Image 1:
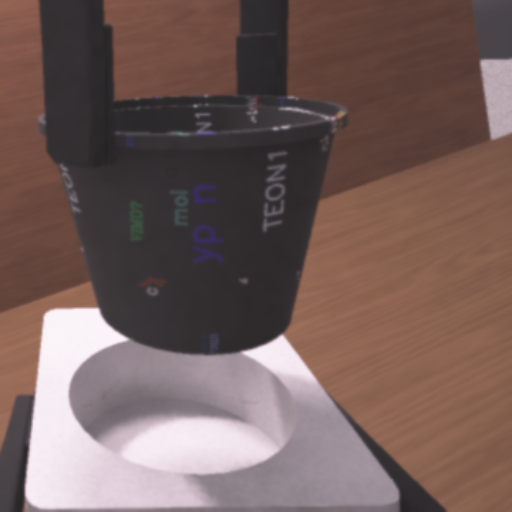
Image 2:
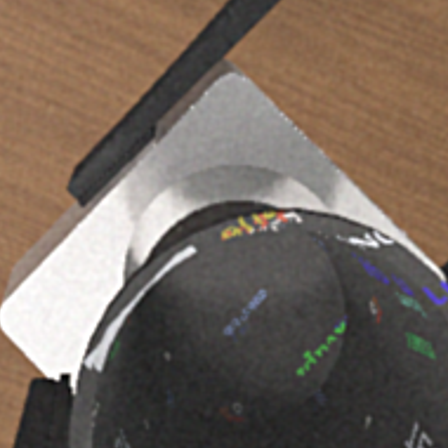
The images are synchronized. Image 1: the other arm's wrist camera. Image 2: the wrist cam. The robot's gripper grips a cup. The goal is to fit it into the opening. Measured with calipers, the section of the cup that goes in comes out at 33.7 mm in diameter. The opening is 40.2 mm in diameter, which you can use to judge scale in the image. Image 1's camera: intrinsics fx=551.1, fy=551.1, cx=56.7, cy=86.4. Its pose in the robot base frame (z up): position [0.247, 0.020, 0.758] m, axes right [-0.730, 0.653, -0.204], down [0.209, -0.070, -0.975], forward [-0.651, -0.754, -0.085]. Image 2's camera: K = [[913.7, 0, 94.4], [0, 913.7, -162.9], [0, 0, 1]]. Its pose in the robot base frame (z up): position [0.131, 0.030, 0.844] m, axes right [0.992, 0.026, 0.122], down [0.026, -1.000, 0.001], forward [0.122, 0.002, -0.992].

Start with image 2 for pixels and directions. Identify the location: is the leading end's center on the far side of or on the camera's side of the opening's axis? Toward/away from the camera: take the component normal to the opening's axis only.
Camera's side

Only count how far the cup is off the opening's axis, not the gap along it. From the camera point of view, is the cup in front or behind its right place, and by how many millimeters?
In front, 2.6 mm

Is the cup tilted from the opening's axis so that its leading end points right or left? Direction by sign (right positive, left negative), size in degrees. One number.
-1
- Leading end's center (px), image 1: [190, 303]
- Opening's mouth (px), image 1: [177, 391]
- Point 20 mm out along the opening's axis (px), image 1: [174, 284]
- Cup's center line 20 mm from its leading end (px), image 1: [186, 195]
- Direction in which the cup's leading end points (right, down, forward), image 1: [0.06, 1.00, 0.07]
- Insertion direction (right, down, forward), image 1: [0.04, 1.00, 0.05]
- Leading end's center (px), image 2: [241, 311]
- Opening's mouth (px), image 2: [238, 283]
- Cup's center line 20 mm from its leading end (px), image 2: [265, 376]
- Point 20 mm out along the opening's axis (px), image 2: [256, 336]
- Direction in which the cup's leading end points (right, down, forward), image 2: [0.00, 0.09, 1.00]
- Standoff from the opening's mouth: 16.6 mm
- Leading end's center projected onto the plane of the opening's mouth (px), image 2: [228, 270]
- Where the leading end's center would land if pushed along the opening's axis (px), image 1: [193, 392]

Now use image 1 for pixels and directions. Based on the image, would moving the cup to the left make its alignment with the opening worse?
No

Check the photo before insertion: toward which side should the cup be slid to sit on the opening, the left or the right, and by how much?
The left, 2.8 mm

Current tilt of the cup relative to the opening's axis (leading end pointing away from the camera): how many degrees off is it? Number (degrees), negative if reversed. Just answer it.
1

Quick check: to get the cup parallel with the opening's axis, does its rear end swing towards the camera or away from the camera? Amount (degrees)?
1 degree away
